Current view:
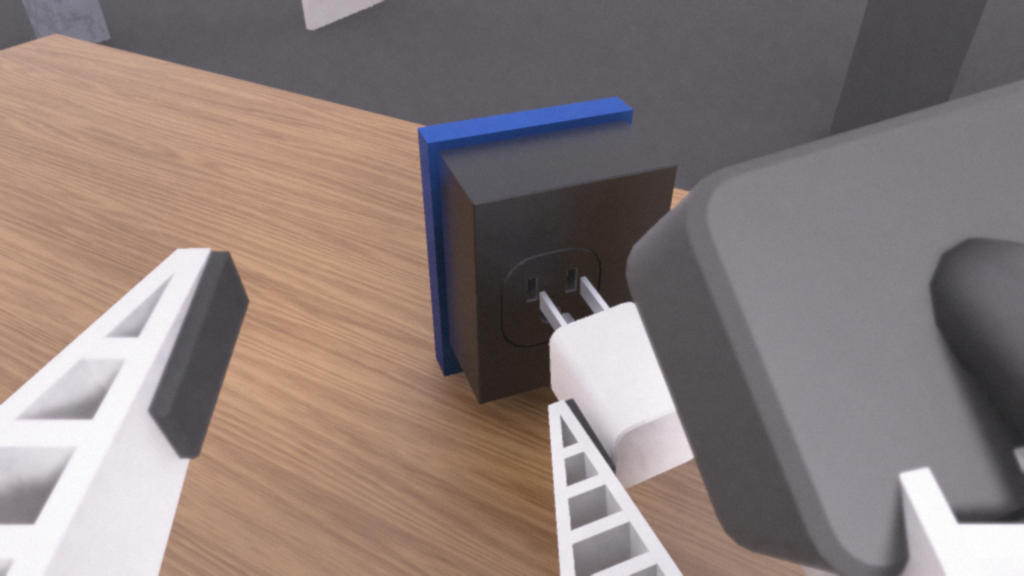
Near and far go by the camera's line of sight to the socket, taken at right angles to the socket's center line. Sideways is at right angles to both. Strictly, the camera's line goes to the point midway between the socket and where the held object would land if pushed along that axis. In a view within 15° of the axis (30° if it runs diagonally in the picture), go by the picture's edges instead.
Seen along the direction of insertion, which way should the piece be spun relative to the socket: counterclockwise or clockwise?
It should be spun clockwise.

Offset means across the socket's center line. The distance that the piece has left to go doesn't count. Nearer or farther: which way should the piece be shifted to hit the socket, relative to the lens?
Farther

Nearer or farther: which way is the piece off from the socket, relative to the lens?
Nearer

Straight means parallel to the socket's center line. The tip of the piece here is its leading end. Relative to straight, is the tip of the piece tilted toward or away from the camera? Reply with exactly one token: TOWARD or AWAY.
TOWARD
